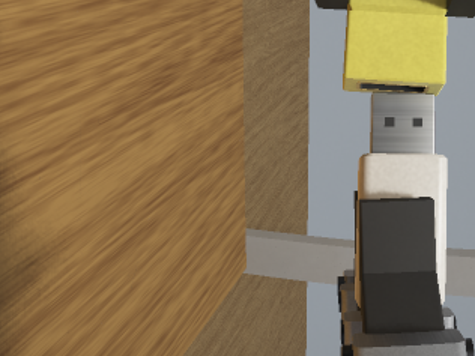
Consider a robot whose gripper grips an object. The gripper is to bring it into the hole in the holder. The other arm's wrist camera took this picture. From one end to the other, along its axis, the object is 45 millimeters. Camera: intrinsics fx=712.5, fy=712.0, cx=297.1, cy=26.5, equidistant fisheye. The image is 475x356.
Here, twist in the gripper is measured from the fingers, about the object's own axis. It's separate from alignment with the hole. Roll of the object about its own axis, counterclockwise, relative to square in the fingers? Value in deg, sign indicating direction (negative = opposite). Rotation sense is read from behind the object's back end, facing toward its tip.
0
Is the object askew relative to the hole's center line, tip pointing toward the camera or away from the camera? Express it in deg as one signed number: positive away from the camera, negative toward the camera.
-1
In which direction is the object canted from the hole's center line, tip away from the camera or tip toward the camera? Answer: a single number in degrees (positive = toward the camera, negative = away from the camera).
1
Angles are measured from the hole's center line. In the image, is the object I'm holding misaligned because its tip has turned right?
No
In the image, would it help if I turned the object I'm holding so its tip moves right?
Yes
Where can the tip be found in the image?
(402, 94)
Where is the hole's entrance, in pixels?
(392, 87)
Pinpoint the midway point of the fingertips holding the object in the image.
(390, 194)
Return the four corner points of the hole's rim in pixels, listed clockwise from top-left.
(360, 82), (426, 86), (423, 92), (359, 88)
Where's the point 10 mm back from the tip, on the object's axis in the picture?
(402, 146)
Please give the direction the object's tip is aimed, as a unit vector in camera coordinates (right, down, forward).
[0.04, -0.96, 0.29]
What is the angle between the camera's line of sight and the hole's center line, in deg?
77
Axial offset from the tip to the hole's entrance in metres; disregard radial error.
0.001 m
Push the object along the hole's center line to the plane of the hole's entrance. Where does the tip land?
(402, 91)
